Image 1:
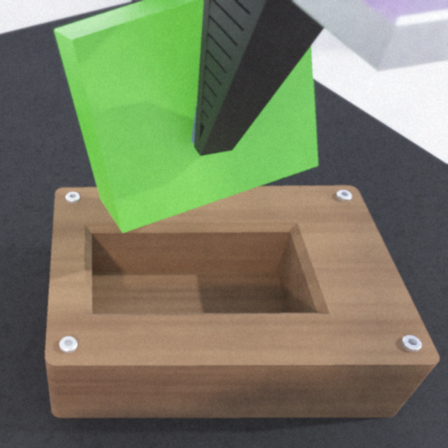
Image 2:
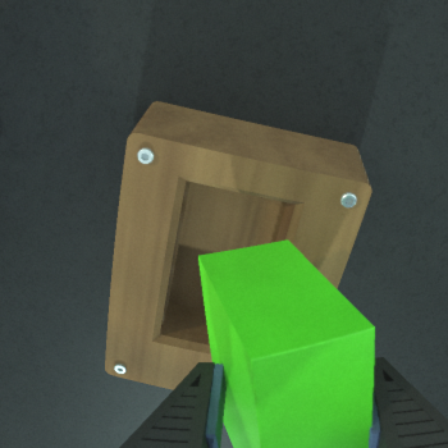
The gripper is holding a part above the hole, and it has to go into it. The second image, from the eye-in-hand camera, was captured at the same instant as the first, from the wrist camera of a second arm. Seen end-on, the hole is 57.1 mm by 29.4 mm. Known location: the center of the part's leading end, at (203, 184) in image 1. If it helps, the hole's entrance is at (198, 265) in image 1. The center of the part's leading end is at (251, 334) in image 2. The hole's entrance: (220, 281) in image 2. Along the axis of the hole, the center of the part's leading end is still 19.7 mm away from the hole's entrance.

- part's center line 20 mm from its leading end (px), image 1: (190, 108)
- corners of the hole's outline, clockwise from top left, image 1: (91, 228), (291, 226), (319, 308), (91, 309)
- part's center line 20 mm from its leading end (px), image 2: (277, 378)
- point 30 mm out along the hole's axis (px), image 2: (209, 355)
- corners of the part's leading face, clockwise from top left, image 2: (197, 255), (287, 239), (297, 396), (220, 414)
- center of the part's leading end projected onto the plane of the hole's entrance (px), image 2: (254, 287)
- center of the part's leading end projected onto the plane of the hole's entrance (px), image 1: (193, 239)
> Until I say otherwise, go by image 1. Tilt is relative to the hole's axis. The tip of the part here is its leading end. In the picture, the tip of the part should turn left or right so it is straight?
left
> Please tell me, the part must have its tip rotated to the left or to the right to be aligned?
To the left.
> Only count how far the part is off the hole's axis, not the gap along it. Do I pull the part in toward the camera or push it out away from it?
Pull it in toward the camera, 10 mm.
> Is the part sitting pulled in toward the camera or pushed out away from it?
Pushed out away from the camera, 10 mm.
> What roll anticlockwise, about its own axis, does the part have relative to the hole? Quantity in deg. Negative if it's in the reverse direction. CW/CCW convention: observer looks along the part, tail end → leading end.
15.1
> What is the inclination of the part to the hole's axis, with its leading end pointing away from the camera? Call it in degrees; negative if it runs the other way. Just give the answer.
-12.4
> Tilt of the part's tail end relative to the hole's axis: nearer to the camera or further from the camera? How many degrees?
12.4° further
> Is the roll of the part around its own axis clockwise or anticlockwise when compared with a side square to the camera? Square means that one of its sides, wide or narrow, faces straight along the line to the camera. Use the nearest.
anticlockwise
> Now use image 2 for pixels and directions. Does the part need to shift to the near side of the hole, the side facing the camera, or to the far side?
near
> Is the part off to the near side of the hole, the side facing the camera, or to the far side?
far
